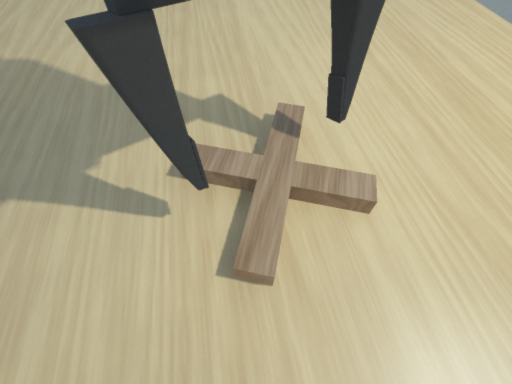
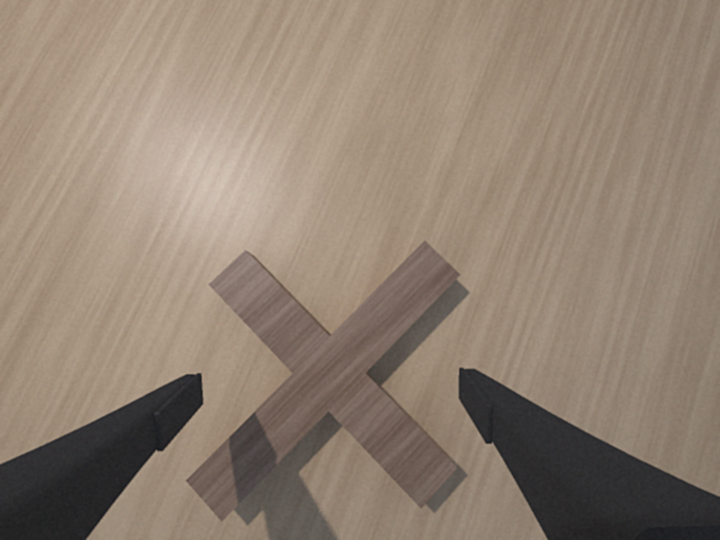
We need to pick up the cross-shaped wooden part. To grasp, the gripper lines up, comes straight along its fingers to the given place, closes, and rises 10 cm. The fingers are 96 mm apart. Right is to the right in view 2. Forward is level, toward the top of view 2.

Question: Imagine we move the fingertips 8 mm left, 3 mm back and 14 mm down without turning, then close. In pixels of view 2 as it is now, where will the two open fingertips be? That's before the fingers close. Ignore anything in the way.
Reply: (198, 388) and (431, 383)

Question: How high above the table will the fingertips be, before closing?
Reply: 20 mm

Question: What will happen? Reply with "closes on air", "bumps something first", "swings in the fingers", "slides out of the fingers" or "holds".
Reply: closes on air

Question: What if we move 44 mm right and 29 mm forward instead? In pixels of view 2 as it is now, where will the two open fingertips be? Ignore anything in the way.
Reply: (321, 310) and (567, 306)

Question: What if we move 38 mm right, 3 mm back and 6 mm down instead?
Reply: (306, 394) and (551, 389)

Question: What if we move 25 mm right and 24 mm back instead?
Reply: (266, 454) and (527, 448)

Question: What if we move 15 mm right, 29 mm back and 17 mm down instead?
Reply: (253, 452) and (485, 447)

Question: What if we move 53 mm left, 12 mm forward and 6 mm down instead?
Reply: (76, 353) and (320, 348)
